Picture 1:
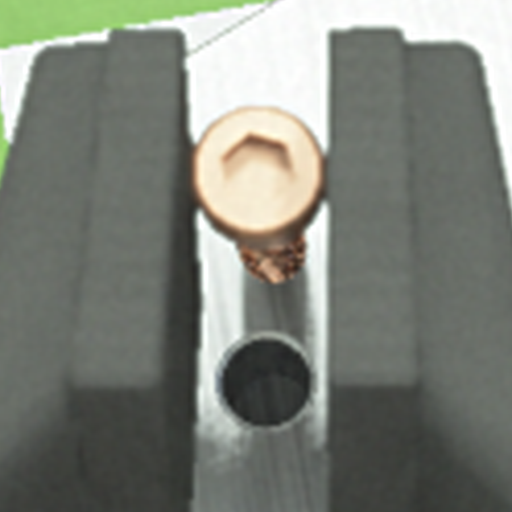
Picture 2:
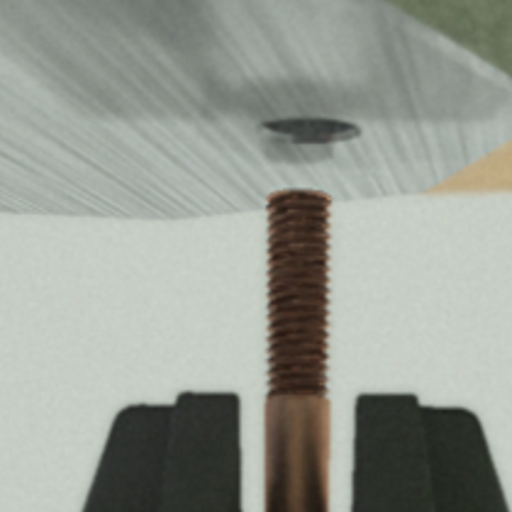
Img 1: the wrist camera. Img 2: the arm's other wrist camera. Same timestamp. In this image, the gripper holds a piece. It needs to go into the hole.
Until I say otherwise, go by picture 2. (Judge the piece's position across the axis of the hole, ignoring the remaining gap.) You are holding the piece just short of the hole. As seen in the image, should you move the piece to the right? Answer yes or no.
Yes
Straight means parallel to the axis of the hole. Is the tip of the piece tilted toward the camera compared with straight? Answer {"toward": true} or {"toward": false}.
{"toward": false}
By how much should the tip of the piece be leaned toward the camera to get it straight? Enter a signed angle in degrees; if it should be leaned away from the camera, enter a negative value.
3°
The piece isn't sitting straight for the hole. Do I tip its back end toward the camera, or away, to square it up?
Away
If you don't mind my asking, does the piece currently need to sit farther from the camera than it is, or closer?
closer
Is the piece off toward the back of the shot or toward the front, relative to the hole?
Toward the back
